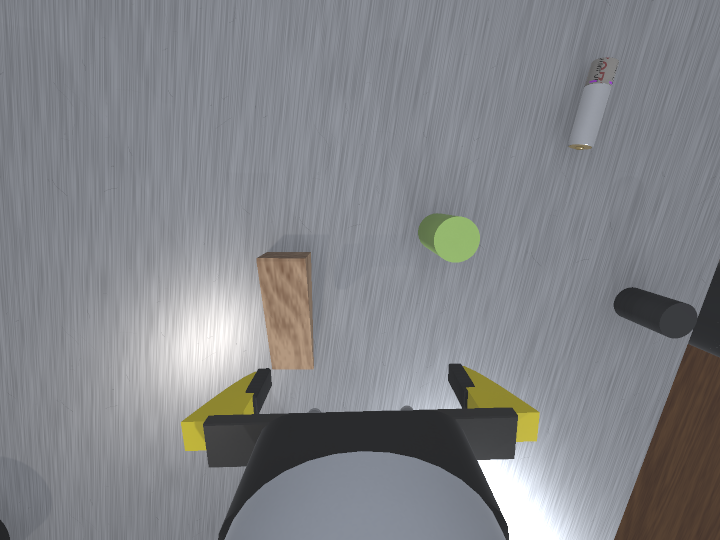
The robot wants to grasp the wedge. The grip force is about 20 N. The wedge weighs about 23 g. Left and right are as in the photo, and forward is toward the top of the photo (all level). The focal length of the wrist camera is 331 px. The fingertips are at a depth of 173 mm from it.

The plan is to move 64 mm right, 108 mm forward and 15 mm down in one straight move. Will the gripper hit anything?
No

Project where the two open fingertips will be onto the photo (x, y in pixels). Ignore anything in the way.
(395, 162) and (578, 158)

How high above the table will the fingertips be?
56 mm
